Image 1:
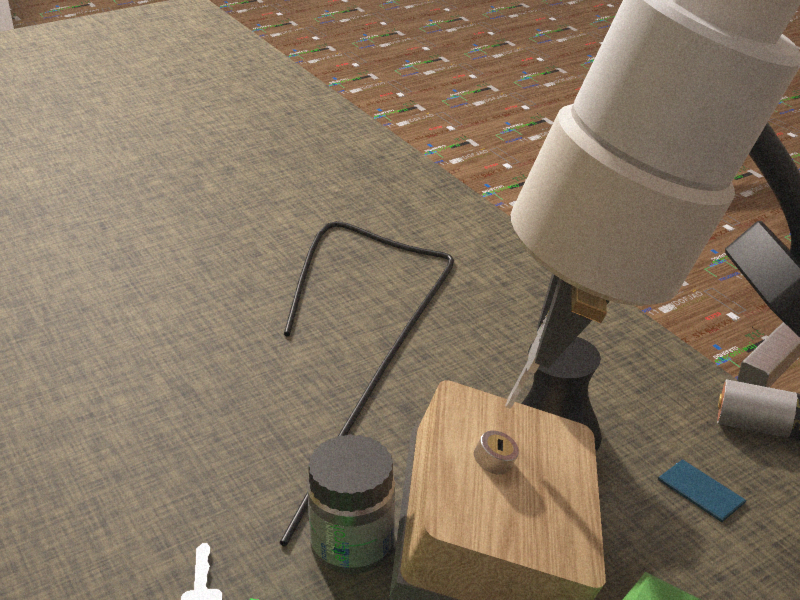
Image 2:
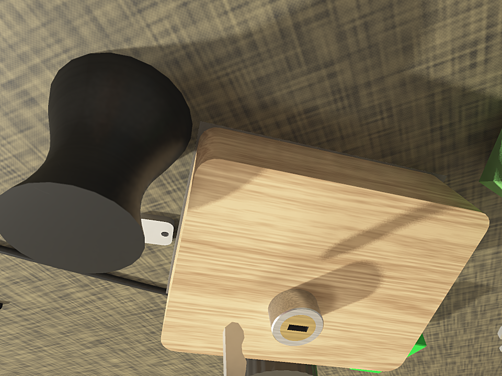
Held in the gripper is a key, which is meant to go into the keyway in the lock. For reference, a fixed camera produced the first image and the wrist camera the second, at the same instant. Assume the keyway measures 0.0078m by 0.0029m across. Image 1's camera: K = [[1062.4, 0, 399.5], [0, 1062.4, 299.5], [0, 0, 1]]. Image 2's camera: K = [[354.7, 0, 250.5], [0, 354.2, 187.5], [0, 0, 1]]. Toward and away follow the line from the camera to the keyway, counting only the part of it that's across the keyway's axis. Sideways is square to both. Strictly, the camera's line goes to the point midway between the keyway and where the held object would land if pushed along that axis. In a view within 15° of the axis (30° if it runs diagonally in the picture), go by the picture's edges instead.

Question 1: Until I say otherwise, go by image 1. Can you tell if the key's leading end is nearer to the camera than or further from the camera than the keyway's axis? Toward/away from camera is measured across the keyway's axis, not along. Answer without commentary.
Further
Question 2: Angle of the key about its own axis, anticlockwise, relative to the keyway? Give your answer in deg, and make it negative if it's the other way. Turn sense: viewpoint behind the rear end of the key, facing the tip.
-5
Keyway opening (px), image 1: (500, 445)
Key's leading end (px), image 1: (507, 406)
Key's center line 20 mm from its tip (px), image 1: (523, 378)
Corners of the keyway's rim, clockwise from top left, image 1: (497, 438), (503, 440), (502, 451), (497, 449)
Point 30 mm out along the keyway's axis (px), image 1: (524, 401)
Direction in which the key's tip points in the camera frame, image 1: [-0.32, 0.76, 0.57]
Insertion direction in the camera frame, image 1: [-0.32, 0.76, 0.57]
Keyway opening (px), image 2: (298, 328)
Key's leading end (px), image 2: (233, 324)
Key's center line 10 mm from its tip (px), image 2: (235, 349)
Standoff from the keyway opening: 3.9 mm
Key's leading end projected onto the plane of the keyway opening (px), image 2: (233, 316)
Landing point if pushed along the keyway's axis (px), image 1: (504, 412)
